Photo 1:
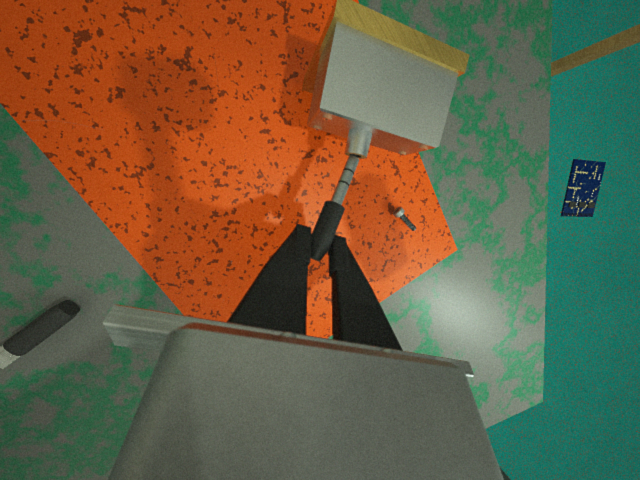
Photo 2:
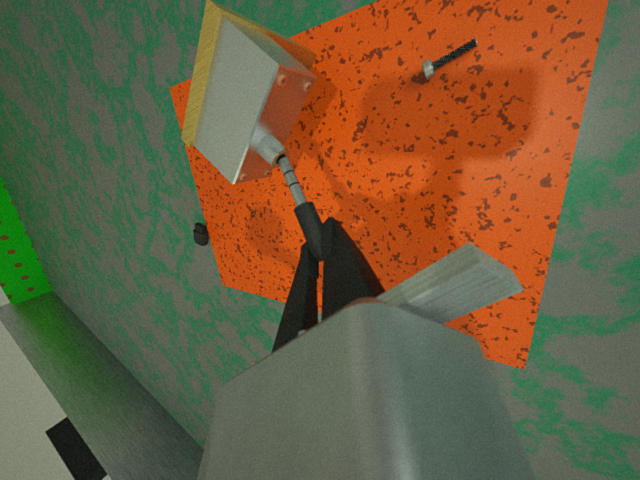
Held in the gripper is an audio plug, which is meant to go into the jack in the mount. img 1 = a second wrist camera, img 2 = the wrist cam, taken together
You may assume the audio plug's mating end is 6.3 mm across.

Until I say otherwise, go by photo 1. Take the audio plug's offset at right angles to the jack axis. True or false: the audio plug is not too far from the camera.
False

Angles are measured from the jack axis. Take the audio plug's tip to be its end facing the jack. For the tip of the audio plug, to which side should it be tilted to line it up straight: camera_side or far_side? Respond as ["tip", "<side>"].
["tip", "camera_side"]

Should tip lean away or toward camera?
toward

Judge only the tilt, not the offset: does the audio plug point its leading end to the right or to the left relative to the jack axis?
right

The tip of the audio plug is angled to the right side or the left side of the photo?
It is angled to the right side.

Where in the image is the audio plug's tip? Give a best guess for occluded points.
(354, 157)

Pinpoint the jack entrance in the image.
(355, 155)

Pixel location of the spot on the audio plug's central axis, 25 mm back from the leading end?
(338, 197)

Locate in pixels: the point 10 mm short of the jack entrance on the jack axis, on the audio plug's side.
(351, 174)

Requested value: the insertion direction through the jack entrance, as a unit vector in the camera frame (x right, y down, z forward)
[0.21, -0.97, -0.14]

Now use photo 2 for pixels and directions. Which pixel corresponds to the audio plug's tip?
(283, 159)

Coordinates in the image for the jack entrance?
(280, 158)

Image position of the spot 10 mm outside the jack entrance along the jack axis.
(293, 170)

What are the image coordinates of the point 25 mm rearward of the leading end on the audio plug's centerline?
(300, 198)

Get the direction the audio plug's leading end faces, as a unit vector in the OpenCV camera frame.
[-0.39, -0.90, 0.21]

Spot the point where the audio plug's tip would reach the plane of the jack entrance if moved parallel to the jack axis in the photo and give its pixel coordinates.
(281, 158)

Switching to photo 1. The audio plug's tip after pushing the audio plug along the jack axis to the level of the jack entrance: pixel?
(354, 155)

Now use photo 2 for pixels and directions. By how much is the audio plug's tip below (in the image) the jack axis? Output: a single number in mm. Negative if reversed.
-0.6

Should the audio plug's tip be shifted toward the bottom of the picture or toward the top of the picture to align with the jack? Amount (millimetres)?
down, 0.6 mm

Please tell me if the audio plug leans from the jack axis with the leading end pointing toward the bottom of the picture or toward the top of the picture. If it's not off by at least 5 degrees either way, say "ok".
up

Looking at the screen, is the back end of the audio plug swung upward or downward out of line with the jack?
downward
